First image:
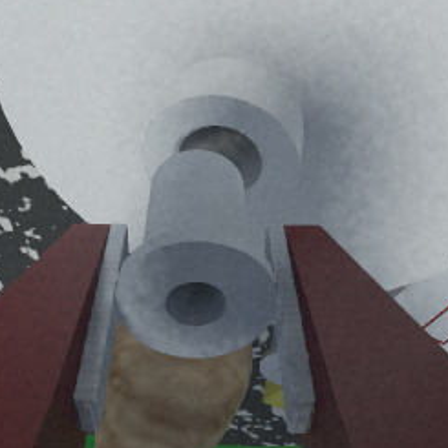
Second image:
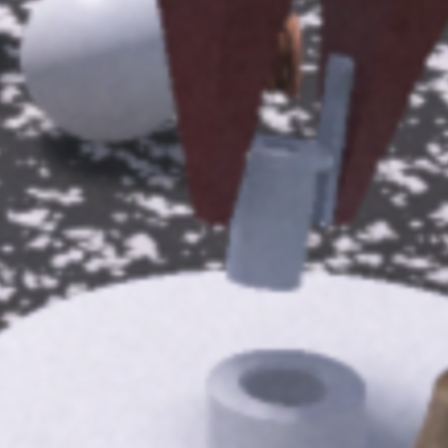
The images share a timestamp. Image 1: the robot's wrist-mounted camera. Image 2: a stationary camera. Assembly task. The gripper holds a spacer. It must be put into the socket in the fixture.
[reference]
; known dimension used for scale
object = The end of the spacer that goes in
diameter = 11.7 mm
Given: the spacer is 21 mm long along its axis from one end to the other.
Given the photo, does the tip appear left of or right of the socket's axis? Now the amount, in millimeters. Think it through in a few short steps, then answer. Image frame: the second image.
Tip at (263, 281), socket at (286, 384)
Gap along the axis ≈ 14.7 mm
Pushed straight in, it lands at (258, 367)
Its miss has a component of 28.4 px left
Scale that way ≈ 6.53 px/mm
Offset = 28.4 / 6.53 = 4.3 mm
Answer: 4.3 mm left

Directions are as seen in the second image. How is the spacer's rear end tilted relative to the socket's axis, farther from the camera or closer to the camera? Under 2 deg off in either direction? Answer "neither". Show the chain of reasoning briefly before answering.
If it were straight, the spacer would be seen about 65° from end-on
It's seen about 77° from end-on
Its rear end leans 77 - 65 = 12° farther from the camera, so its tip points closer to the camera
Answer: Farther

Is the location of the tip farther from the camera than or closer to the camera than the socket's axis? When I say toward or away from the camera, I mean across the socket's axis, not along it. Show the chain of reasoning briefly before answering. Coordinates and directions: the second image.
The second image: tip at (263, 281), socket at (286, 384)
The first image: tip at (197, 190), socket at (218, 164)
Let g be the gap along the axis, d the offset away from the second image's camera, and s the offset to the right in the second image
s ≈ -4.3 mm
In the second image it looks 15.4 mm out along the axis: 0.89 g + 0.45 d = 15.4
In the first image it looks 3.8 mm out along the axis: 0.61 g - 0.71 d + 0.34 s = 3.8
Solving: g = 14.7 mm, d = 5.2 mm
Answer: Farther
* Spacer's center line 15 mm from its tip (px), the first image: (196, 265)
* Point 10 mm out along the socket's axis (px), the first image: (206, 206)
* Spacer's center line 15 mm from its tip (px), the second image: (276, 185)
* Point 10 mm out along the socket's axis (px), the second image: (289, 325)
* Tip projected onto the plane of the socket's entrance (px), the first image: (217, 127)

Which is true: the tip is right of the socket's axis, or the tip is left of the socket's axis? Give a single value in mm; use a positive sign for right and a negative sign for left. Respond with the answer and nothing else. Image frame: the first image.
-1.8
